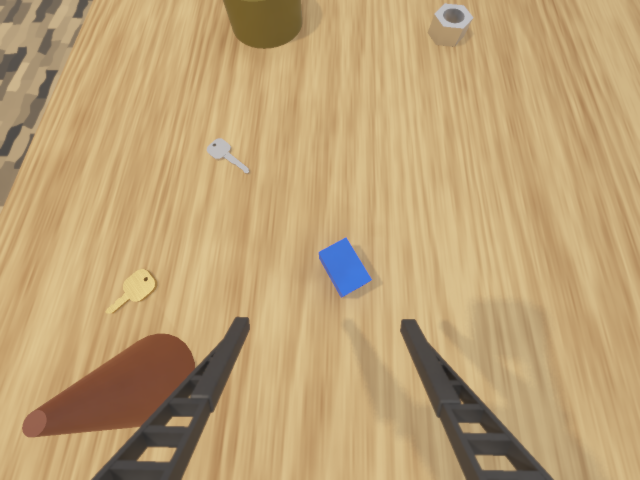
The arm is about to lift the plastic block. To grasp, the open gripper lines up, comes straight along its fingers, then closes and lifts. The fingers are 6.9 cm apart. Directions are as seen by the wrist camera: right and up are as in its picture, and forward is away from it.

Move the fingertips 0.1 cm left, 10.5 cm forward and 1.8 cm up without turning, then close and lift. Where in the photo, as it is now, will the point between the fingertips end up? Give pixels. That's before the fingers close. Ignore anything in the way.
(321, 263)

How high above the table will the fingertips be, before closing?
0.8 cm

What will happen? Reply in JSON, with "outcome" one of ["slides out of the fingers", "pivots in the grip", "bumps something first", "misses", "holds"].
{"outcome": "bumps something first"}

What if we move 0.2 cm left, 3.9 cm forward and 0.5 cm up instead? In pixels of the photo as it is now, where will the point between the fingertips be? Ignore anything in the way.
(320, 293)

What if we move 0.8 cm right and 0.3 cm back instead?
(342, 326)
